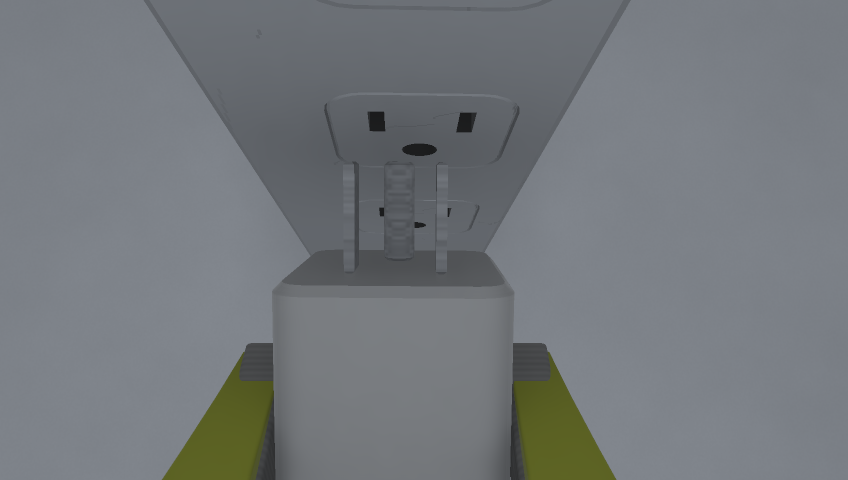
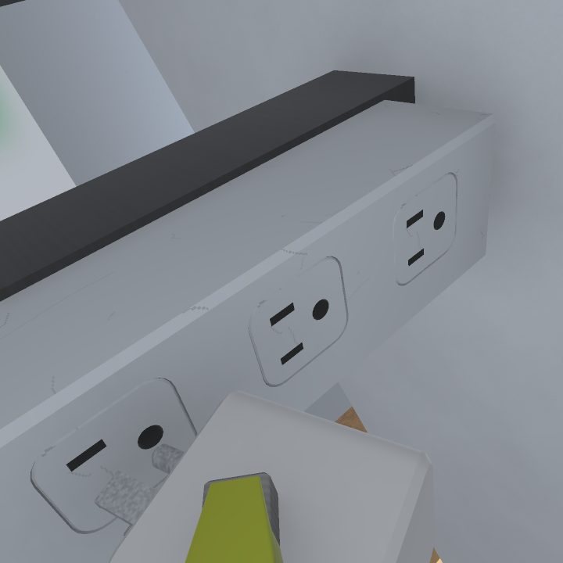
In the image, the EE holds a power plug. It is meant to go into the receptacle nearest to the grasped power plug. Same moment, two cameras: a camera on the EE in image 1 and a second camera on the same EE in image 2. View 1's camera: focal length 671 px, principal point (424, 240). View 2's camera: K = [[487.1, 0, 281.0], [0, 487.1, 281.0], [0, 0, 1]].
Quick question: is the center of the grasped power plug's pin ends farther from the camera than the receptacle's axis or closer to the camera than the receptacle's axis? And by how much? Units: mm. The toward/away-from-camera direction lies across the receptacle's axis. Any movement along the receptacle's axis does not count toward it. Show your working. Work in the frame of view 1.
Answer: View 1: tip at (398, 161), receptacle at (420, 135)
View 2: tip at (139, 480), receptacle at (124, 456)
Let g be the gap along the axis, d the offset away from view 1's camera, and s the offset to the right in view 1
s ≈ -3.3 mm
In view 1 it looks 3.8 mm out along the axis: 0.93 g + 0.37 d + 0.01 s = 3.8
In view 2 it looks -0.3 mm across the axis (right is positive): 1.0 d + 0.01 s = -0.3
Solving: g = 4.2 mm, d = -0.3 mm
Answer: Closer, 0.3 mm
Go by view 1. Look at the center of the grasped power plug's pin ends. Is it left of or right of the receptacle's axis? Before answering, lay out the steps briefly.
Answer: Tip at (398, 161), receptacle at (420, 135)
Gap along the axis ≈ 4.2 mm
Pushed straight in, it lands at (398, 134)
Its miss has a component of 22.2 px left
Scale that way ≈ 6.71 px/mm
Offset = 22.2 / 6.71 = 3.3 mm
Answer: Left
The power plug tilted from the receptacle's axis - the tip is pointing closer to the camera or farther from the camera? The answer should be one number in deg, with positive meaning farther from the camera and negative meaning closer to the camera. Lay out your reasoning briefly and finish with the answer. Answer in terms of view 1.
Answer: If it were straight, the power plug would be seen about 70° from end-on
It's seen about 90° from end-on
Its back end leans 90 - 70 = 20° farther from the camera, so its tip points closer to the camera
Answer: -20
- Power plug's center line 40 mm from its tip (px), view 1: (397, 422)
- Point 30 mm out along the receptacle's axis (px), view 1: (420, 338)
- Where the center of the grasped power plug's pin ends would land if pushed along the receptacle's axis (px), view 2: (129, 467)
